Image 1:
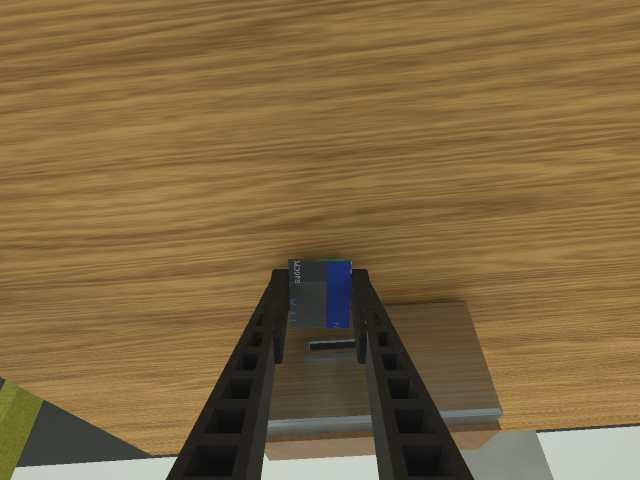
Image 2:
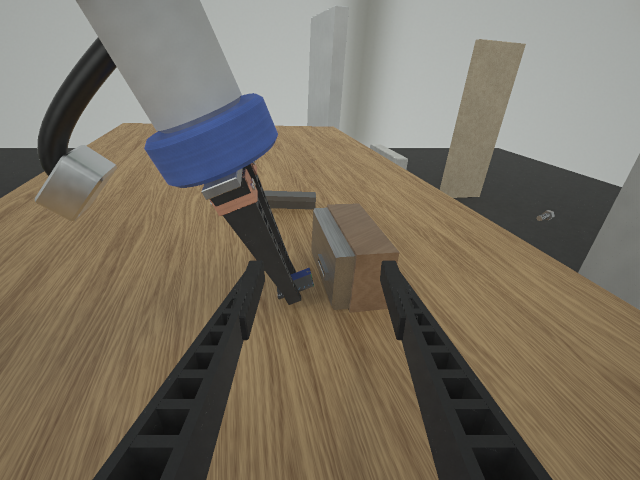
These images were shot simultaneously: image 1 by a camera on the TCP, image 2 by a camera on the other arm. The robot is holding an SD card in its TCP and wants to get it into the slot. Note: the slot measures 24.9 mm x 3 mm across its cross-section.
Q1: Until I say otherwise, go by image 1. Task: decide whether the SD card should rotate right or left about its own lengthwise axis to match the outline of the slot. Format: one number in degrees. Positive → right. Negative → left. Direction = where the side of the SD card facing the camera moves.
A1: +2
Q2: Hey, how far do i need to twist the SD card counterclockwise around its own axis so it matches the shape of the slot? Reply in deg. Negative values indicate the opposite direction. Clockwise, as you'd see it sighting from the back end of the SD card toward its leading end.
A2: +2
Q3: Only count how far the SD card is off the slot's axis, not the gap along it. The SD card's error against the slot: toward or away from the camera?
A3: Away
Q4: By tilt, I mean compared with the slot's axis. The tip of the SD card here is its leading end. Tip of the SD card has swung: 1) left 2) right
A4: 1
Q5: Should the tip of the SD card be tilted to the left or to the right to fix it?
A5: The tip should be tilted to the right.
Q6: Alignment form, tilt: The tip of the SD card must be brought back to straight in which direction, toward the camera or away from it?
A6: The tip must be brought back 23° away from the camera.
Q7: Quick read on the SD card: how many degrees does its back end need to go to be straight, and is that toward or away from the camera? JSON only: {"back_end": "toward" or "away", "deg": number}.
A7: {"back_end": "toward", "deg": 23}
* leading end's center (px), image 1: [320, 326]
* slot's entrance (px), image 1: [338, 344]
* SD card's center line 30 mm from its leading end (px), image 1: [320, 264]
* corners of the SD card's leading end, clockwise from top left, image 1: [291, 325], [348, 325], [348, 328], [291, 328]
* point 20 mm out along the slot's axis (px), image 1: [338, 322]
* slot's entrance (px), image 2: [321, 266]
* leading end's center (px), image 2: [311, 276]
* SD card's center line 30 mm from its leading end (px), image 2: [279, 288]
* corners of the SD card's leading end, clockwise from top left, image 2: [309, 267], [310, 269], [314, 286], [313, 284]
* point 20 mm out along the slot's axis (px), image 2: [298, 268]
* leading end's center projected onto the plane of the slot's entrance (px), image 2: [322, 275]
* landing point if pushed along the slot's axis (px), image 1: [320, 337]
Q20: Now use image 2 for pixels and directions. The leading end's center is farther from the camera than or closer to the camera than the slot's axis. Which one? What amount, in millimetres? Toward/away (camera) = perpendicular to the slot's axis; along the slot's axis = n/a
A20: closer, 4.0 mm
